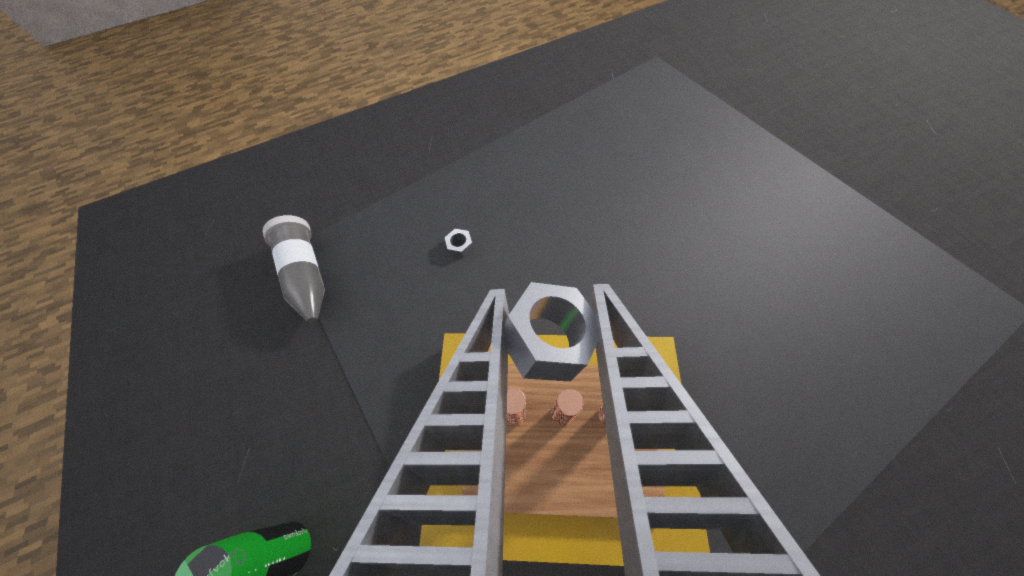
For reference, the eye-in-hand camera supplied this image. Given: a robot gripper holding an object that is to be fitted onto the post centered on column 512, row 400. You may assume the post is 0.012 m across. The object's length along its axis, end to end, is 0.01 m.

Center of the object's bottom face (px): (543, 341)
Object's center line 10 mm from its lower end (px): (557, 321)
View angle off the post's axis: 9.0°
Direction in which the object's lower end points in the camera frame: [-0.24, 0.56, 0.79]

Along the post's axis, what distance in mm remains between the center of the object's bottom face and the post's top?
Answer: Hard to tell when looking along the axis: probably 72 to 90 mm. A look from the side would settle it.
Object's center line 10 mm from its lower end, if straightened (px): (545, 327)
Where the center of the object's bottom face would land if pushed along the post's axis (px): (536, 398)

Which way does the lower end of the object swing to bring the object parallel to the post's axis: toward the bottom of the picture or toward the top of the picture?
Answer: Up

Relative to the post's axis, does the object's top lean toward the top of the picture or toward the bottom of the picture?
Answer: Up

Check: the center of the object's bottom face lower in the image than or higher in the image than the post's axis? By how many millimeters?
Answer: Higher, 0.6 mm

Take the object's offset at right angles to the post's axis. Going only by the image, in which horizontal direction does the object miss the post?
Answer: Rightward

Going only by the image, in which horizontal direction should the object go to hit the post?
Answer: Leftward

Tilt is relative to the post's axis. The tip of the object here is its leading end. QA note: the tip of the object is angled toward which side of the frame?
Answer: Left
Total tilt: 18.5°
